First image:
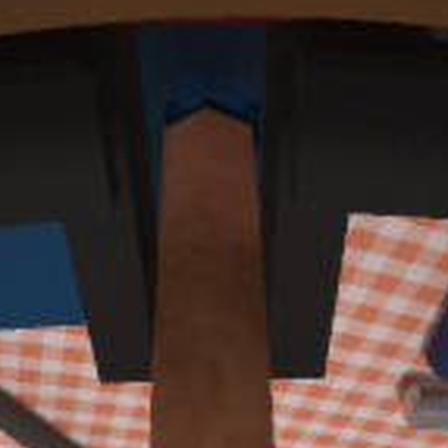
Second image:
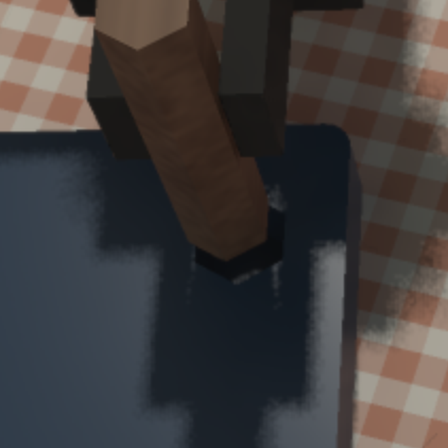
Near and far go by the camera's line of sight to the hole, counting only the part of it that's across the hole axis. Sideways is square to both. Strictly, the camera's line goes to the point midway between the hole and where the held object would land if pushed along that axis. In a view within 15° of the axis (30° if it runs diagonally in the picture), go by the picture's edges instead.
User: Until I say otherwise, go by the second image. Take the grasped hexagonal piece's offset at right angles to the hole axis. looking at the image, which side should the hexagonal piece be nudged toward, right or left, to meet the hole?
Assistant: right
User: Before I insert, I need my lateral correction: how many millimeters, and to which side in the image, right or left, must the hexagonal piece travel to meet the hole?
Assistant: 1 mm, right
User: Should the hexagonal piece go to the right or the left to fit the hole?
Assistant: It should go to the right.
